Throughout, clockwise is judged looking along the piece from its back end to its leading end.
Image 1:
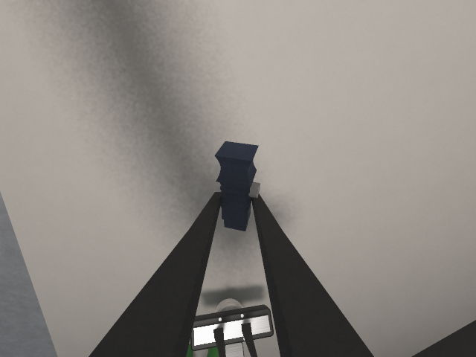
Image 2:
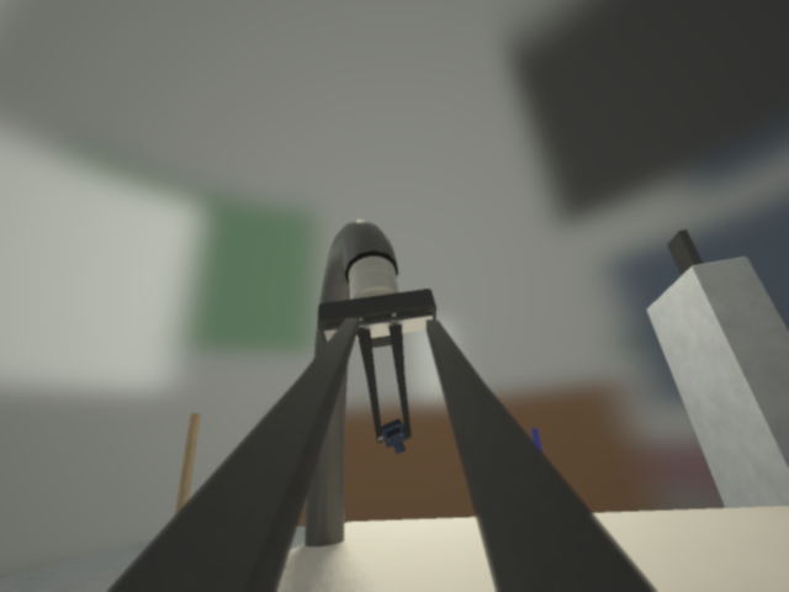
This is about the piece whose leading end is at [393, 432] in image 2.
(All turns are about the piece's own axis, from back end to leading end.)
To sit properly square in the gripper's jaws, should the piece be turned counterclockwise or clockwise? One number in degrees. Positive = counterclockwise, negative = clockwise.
14.2
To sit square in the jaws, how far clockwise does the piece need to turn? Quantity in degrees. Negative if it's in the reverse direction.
-14.2
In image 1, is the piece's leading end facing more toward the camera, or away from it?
away
